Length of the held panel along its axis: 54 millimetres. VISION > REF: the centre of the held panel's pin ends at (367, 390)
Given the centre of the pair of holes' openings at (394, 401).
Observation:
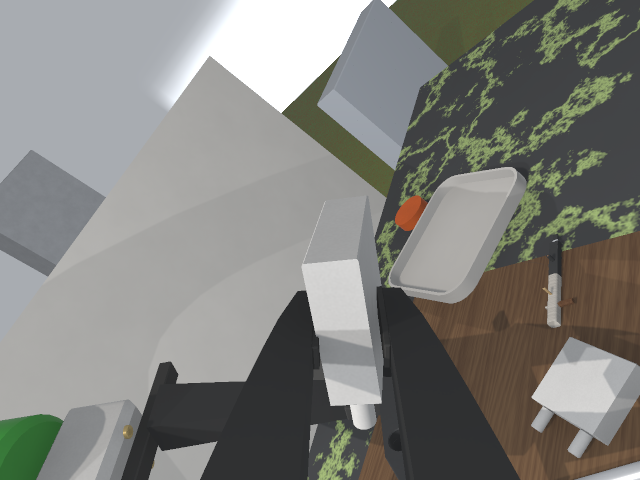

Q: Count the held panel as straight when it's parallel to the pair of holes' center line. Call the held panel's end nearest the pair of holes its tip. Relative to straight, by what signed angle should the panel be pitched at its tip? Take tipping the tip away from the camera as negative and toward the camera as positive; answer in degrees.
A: -7.1°
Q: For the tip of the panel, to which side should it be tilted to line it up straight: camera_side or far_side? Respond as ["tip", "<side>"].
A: ["tip", "far_side"]
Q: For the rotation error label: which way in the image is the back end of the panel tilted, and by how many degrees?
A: Right, 15.0°
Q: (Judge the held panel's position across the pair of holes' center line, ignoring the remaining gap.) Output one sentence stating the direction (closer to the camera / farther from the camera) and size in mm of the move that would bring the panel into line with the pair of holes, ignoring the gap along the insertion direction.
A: Move it 2.4 mm closer to the camera.
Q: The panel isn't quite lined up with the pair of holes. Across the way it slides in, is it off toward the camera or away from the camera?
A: away
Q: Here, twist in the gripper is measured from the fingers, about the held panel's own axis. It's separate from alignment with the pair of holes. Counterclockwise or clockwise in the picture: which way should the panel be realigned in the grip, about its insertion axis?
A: counterclockwise
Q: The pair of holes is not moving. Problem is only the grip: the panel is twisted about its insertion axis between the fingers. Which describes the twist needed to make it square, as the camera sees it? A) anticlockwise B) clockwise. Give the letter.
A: A
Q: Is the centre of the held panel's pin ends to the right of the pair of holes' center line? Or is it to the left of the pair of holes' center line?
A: left
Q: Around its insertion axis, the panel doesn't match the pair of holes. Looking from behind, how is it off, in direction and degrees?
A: Clockwise by 4.6°
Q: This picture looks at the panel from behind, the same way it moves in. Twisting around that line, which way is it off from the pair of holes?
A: Clockwise.
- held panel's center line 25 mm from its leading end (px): (355, 319)
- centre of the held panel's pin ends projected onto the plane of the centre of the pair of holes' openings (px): (375, 404)
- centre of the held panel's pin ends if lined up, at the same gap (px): (387, 387)
